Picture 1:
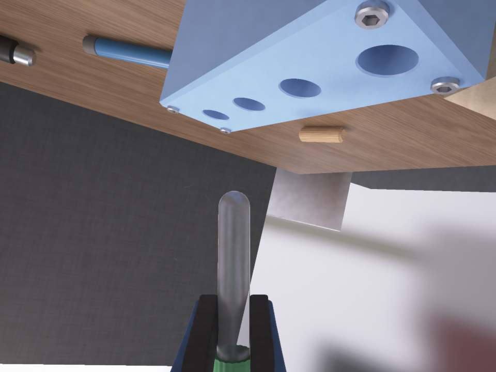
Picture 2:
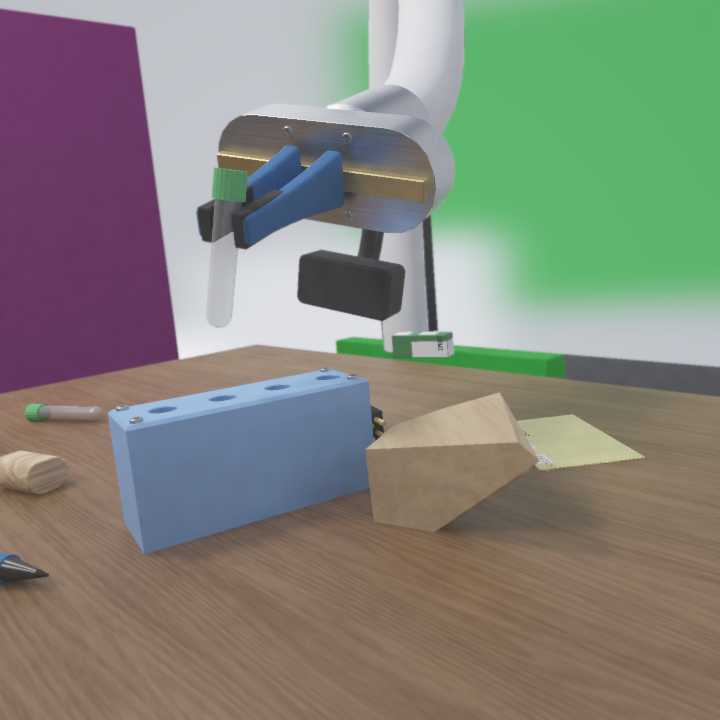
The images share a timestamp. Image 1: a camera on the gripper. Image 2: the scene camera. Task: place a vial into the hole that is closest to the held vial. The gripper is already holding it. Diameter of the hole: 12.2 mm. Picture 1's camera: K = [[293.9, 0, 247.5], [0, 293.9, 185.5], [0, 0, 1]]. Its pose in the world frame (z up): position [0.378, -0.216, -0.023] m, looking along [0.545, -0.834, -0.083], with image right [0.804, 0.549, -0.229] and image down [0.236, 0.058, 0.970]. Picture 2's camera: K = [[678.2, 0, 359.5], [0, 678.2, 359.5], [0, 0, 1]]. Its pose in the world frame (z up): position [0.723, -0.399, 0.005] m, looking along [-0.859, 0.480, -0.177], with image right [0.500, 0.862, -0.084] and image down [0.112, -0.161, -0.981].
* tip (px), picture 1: (234,191)
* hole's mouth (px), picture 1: (249,105)
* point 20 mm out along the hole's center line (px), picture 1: (236,157)
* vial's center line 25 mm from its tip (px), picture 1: (233,262)
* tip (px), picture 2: (218,327)
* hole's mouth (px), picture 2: (222,397)
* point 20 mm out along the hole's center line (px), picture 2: (217,354)
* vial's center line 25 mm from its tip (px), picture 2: (222,271)
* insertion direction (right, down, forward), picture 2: [0.08, 0.98, 0.18]
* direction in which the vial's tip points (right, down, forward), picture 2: [-0.13, 0.96, 0.25]
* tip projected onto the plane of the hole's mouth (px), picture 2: (226,397)
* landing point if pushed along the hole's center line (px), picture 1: (254,106)
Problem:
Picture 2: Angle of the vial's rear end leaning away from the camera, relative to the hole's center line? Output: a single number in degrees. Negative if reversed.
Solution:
-7.3
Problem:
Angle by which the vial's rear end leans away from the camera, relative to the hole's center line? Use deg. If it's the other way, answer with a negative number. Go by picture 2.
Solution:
-7.3
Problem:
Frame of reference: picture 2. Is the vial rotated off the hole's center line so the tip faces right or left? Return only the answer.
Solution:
left
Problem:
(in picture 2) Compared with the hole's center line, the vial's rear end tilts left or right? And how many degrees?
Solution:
right, 11.1 degrees
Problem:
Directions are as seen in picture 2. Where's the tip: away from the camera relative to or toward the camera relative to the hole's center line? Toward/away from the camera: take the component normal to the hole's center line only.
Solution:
toward
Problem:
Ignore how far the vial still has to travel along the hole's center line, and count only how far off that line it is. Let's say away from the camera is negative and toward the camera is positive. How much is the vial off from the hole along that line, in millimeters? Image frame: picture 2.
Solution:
+1.0 mm
